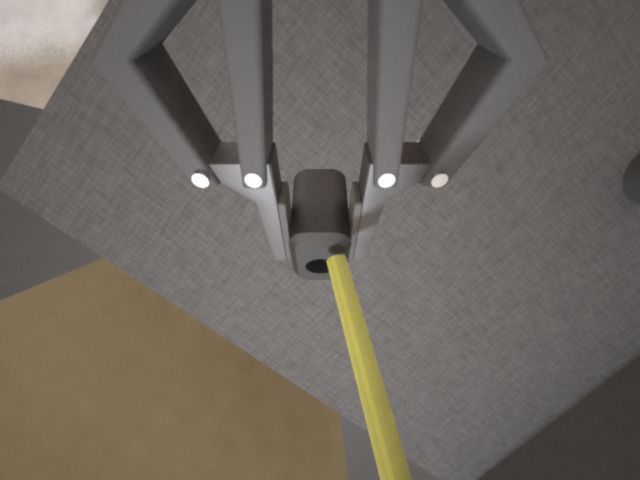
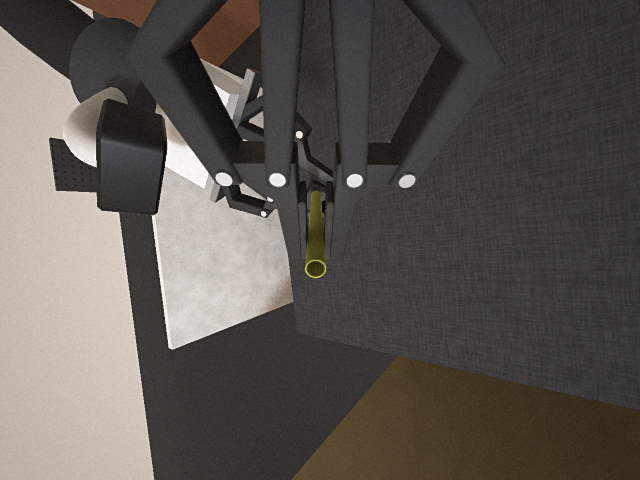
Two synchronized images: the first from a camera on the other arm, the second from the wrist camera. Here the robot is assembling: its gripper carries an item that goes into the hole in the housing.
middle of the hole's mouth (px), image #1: (320, 266)
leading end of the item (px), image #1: (336, 259)
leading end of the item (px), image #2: (316, 195)
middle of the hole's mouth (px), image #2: (327, 207)
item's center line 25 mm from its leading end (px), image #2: (316, 205)
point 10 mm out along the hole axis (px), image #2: (326, 213)
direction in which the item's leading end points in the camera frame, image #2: [-0.01, -0.41, 0.91]
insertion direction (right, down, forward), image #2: [0.11, -0.55, 0.83]
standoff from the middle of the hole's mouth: 3.6 mm
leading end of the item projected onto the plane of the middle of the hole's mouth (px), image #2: (316, 193)
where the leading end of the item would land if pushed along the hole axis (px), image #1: (335, 251)
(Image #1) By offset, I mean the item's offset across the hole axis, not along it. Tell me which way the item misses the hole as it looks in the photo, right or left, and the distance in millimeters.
Right, 6.0 millimeters
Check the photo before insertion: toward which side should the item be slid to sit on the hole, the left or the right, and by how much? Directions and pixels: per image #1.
The left, 6.0 mm
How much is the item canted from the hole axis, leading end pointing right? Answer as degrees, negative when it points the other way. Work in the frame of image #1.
-11
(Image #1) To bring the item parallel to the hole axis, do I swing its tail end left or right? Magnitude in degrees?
11 degrees left
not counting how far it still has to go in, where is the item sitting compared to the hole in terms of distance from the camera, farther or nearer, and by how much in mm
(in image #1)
nearer, 11.7 mm
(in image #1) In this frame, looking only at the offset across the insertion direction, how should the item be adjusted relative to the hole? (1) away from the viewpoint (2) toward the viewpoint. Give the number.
1
